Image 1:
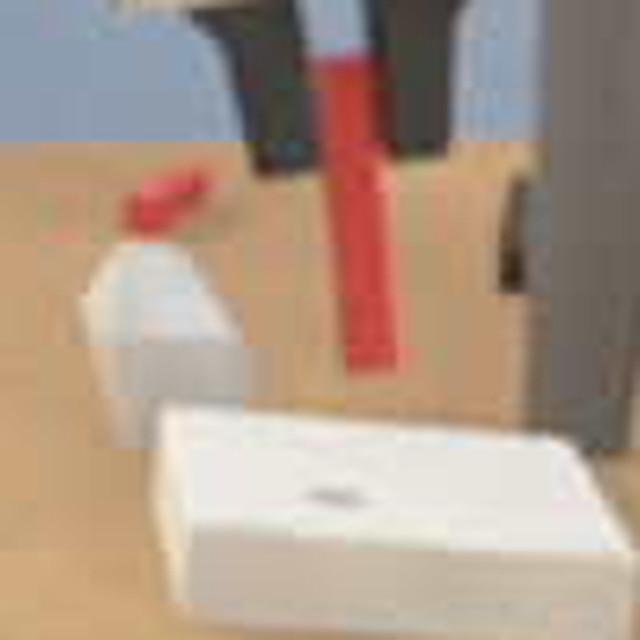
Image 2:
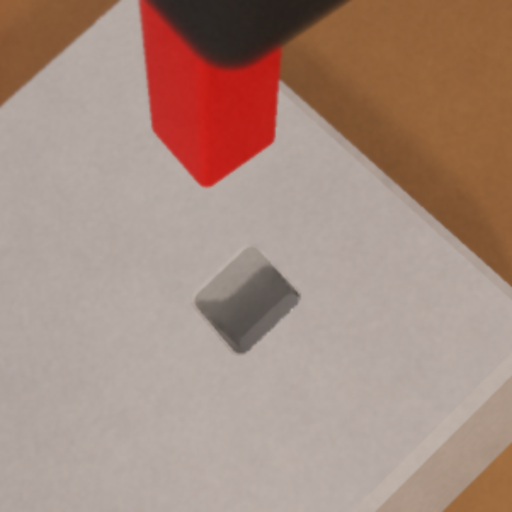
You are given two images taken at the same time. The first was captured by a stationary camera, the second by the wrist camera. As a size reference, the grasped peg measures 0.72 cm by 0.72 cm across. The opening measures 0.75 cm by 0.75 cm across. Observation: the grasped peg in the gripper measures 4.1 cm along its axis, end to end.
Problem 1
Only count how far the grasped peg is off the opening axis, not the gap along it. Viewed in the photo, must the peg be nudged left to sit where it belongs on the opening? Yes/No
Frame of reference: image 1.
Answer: Yes
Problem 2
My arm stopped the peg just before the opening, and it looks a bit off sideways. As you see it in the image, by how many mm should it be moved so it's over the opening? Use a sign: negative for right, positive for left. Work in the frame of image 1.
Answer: +2.1 mm
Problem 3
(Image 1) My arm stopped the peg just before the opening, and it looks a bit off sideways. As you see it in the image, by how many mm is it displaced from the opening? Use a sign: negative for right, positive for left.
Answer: -2.1 mm
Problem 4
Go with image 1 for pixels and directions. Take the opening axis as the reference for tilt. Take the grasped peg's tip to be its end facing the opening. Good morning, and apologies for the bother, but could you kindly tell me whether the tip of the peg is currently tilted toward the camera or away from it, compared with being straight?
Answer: Away
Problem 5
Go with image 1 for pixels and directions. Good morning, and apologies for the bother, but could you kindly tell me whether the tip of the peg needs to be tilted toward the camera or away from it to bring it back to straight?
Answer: Toward
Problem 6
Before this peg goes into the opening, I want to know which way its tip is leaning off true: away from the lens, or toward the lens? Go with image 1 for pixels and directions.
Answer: Away from the lens
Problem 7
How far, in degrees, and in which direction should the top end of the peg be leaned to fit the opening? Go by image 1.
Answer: 11° to the right
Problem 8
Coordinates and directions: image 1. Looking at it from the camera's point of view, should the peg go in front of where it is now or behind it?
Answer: behind
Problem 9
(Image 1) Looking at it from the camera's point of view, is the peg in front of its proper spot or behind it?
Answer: front
